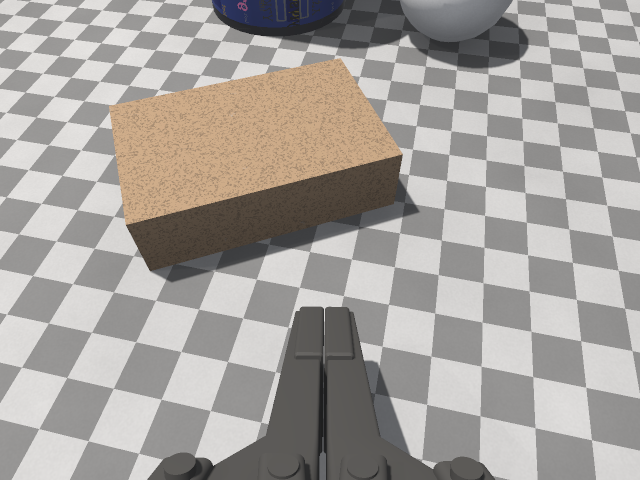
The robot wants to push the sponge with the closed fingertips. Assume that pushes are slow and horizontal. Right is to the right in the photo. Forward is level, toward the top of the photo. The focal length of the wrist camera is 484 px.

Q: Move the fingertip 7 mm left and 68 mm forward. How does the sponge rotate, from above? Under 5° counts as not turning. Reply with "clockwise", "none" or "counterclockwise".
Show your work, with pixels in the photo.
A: The push goes from [324, 350] to [303, 170].
In the photo, it goes mostly up.
The center of mass is at [253, 155].
The push's line passes right of the center of mass.
Pushing up, right of the center of mass, turns it counterclockwise.
Answer: counterclockwise
